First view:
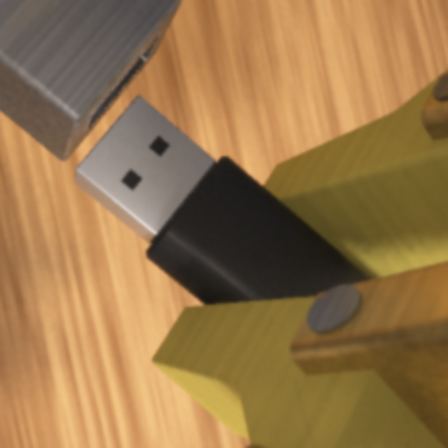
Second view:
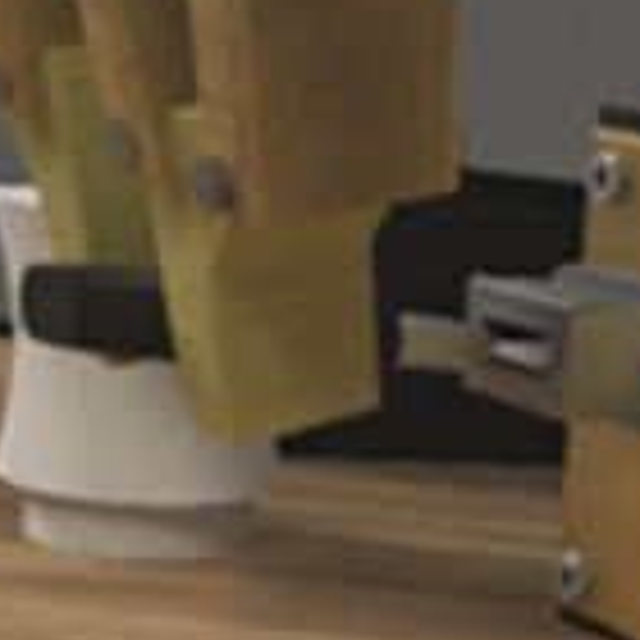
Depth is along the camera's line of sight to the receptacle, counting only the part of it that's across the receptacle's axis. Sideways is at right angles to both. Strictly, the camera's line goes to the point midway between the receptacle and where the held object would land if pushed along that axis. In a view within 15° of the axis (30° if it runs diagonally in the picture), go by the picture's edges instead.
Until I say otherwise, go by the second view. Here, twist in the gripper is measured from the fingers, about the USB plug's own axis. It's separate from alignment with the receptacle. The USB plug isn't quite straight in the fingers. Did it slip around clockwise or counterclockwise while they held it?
It slipped around counterclockwise, 9 degrees.

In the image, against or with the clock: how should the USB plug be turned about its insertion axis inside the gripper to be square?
with the clock

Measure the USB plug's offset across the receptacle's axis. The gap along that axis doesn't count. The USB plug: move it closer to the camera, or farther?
Closer

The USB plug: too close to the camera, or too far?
Too far

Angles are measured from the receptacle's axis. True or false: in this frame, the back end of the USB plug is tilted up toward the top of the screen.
True
